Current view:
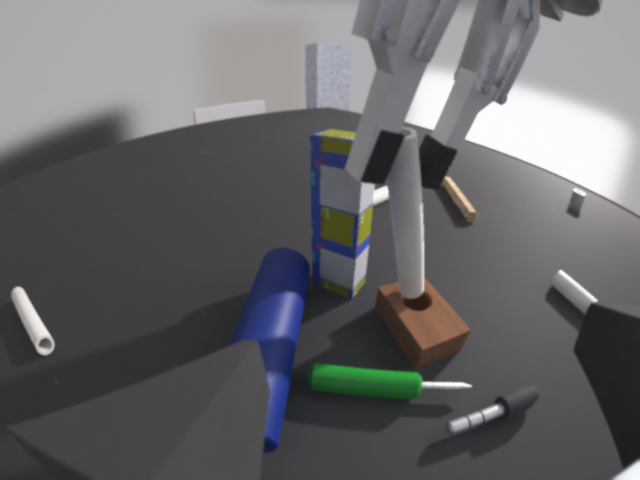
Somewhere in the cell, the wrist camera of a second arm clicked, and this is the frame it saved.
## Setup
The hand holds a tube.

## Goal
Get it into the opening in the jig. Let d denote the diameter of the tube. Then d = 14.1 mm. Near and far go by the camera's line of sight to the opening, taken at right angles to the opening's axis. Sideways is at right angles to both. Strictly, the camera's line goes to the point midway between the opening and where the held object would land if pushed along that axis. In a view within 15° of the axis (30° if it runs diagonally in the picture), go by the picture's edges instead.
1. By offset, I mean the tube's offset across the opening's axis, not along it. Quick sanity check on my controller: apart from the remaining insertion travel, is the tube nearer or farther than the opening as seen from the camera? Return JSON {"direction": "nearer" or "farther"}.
{"direction": "farther"}

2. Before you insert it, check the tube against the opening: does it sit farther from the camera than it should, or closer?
Farther

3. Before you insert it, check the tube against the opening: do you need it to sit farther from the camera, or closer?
Closer

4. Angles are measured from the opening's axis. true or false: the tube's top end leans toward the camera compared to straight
true

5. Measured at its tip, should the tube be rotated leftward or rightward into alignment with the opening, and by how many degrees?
Leftward, 10°

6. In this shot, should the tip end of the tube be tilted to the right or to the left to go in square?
It should be tilted to the left.

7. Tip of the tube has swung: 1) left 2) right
2

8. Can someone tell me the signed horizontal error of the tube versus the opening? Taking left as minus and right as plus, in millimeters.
-4 mm
